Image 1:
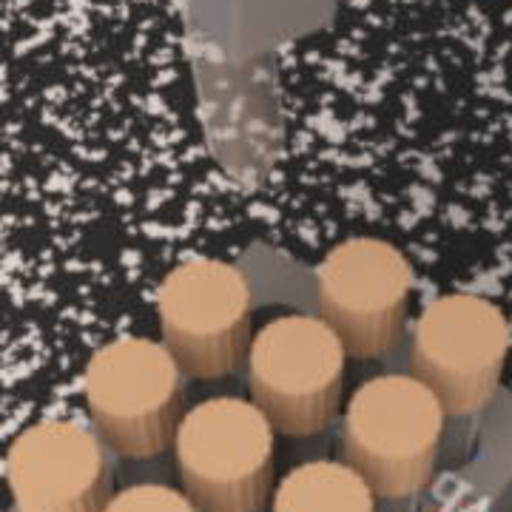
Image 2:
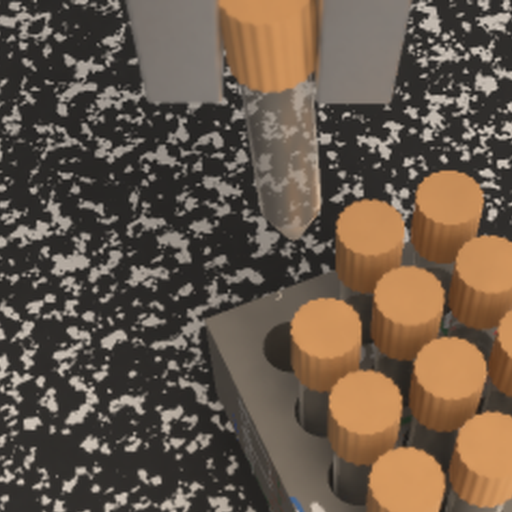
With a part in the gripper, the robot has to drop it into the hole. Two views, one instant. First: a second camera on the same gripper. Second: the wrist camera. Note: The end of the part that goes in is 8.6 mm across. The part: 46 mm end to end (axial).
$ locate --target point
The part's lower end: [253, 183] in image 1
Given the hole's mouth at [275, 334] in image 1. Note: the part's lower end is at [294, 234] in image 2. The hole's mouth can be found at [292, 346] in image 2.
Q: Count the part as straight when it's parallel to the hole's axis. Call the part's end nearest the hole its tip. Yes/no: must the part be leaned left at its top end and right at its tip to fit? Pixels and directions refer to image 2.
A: no
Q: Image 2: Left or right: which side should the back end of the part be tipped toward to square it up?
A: Right
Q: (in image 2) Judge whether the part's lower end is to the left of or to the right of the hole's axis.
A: right
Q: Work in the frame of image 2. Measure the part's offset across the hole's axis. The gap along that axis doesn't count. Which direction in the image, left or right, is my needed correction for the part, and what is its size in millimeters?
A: Left, 0.8 mm
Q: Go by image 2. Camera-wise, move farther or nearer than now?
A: Farther
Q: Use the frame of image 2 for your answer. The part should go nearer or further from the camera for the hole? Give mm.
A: Further, 3.0 mm.
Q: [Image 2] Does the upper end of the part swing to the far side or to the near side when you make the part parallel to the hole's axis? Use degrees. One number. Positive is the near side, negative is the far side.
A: -3
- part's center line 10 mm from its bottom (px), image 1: [243, 124]
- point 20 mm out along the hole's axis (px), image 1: [273, 248]
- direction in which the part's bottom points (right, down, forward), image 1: [0.12, 0.45, 0.89]
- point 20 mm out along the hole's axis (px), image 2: [290, 280]
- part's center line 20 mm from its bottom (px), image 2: [283, 144]
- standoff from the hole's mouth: 35.6 mm
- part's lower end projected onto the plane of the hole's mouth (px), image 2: [297, 361]
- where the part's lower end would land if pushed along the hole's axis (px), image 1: [259, 348]
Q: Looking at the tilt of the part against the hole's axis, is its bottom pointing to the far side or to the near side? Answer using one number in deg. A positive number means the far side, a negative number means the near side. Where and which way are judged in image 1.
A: -1
